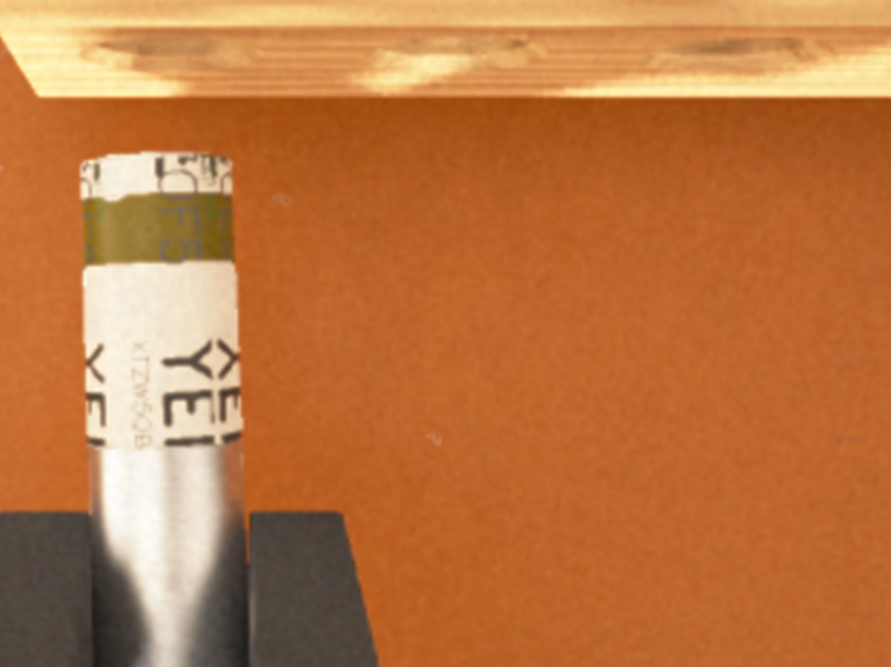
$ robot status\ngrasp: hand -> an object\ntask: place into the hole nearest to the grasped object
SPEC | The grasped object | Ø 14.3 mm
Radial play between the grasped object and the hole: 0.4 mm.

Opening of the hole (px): (171, 55)
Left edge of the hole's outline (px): (93, 55)
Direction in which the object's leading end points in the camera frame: [-0.04, -0.99, 0.15]

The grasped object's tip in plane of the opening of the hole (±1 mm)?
No
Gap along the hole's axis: 10.1 mm
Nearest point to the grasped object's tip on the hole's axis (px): (170, 159)
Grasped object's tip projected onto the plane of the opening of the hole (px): (156, 55)

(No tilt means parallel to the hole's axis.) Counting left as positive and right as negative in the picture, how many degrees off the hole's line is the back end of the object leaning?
-2°

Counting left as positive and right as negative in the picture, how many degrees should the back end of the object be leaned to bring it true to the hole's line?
2°

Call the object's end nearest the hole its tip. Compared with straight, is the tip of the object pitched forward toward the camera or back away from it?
The tip is pitched forward toward the camera.
